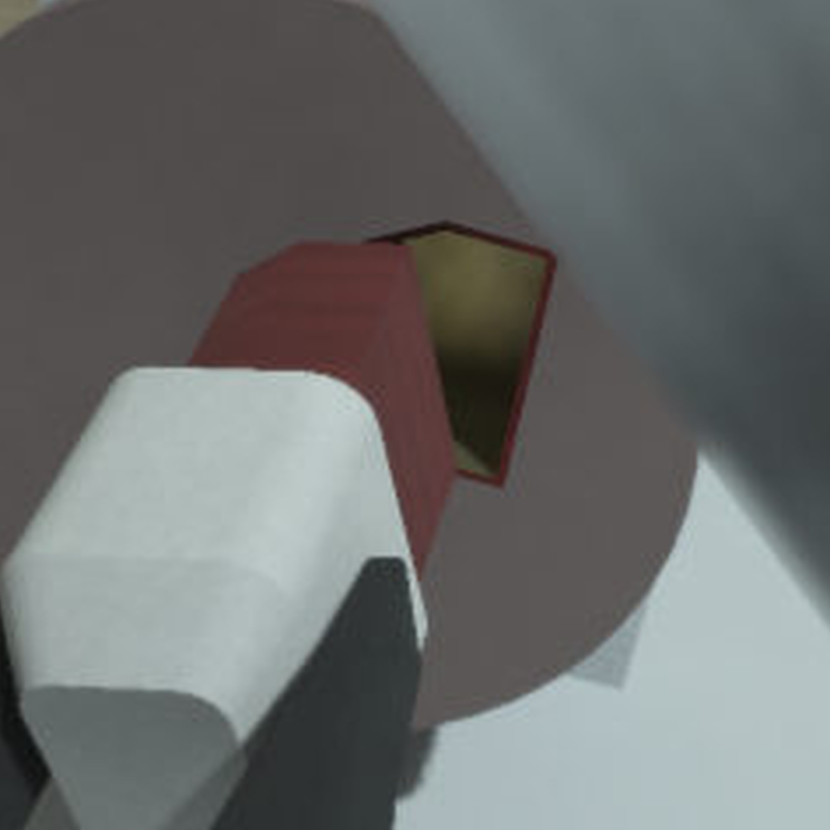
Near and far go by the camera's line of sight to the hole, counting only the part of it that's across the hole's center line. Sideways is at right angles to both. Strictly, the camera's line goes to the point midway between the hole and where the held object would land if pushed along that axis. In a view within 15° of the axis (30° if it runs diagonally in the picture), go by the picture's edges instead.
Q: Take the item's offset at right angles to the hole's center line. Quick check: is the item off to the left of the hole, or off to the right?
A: It's off to the left.
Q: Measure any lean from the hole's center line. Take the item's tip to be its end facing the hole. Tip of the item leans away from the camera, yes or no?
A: No
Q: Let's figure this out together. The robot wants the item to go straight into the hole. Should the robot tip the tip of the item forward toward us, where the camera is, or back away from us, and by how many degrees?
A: Back away from us, 12 degrees.
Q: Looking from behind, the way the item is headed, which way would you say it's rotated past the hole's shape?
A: Counterclockwise.
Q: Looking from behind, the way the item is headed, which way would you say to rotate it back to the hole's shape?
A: Clockwise.
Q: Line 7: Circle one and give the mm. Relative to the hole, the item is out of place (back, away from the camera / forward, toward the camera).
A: Forward, toward the camera, 3.0 mm
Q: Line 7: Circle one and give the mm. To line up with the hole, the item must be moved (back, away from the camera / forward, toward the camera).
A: Back, away from the camera, 3.0 mm
